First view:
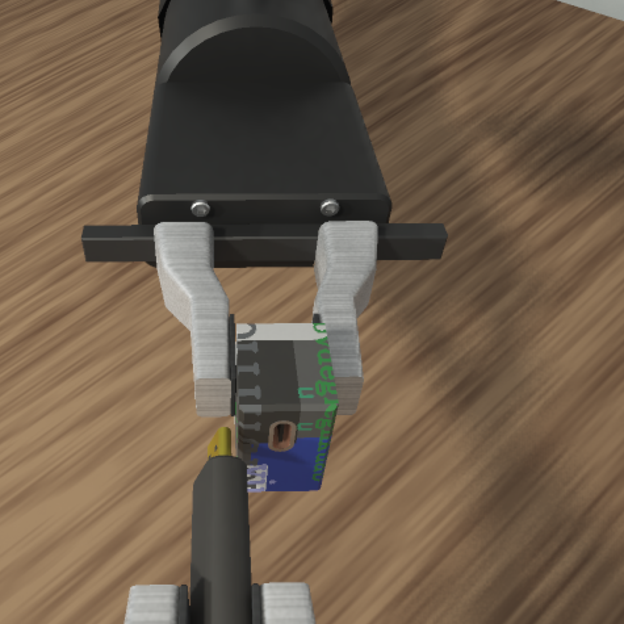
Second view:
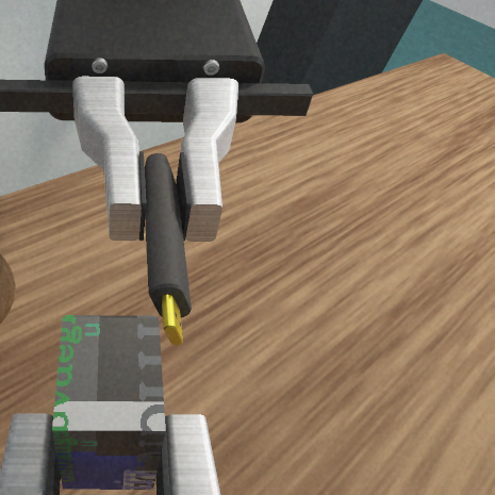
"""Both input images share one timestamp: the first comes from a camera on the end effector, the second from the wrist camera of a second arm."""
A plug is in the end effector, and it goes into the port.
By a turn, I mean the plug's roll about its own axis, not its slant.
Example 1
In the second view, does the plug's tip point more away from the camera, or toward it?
toward
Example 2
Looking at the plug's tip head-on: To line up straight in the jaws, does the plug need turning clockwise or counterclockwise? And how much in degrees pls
clockwise, 18.7°
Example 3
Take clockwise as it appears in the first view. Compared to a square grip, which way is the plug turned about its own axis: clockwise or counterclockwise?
clockwise
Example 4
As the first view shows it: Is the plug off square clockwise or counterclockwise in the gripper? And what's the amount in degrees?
clockwise, 18.7°
